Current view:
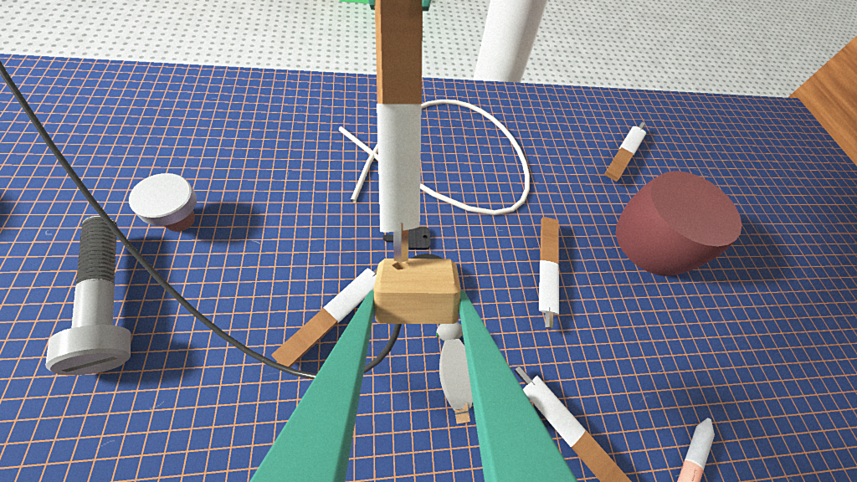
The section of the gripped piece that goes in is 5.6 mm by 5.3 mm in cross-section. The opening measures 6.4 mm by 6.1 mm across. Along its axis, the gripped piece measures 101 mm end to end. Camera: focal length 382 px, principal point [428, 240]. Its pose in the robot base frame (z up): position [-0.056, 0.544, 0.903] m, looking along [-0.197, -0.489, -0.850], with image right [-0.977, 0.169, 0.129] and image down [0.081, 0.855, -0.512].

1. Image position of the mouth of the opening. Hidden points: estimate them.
[401, 265]

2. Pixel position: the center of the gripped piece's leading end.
[400, 259]

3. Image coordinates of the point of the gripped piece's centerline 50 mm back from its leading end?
[399, 124]

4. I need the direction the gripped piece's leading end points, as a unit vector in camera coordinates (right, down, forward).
[-0.02, 0.93, 0.36]

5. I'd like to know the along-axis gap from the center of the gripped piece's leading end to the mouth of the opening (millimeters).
3 mm

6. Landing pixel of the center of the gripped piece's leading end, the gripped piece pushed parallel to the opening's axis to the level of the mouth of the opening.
[400, 265]

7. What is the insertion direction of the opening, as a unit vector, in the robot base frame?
[0.01, 0.56, -0.83]

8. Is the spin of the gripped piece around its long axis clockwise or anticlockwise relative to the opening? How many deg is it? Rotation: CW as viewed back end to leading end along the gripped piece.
Unclear from this view: probably between 6° anticlockwise and 38° anticlockwise. A closer look or another angle would help.

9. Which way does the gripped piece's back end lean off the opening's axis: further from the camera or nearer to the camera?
further

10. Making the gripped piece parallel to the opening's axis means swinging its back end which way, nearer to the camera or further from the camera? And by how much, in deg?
nearer, 5°

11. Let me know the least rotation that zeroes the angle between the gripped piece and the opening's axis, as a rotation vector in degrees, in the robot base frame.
[-4, 1, 0]
